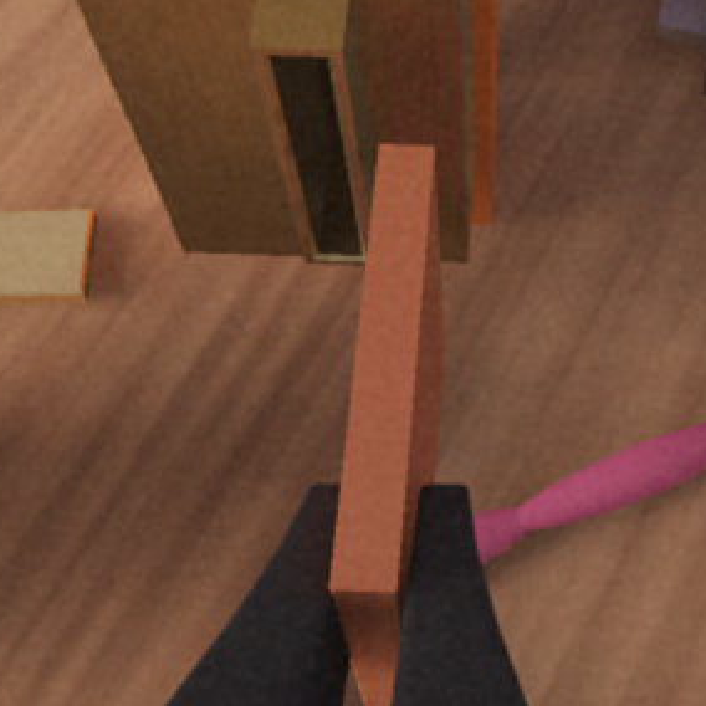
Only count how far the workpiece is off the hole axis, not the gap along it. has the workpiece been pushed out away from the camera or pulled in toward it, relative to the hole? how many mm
pushed out away from the camera, 5.2 mm
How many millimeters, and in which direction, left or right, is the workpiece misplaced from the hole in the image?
13.4 mm, right
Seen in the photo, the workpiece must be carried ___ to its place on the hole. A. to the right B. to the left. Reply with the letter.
B
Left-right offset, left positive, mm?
-13.4 mm
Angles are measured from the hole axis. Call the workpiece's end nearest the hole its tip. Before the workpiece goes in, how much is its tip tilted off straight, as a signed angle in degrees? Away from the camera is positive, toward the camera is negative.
+4°
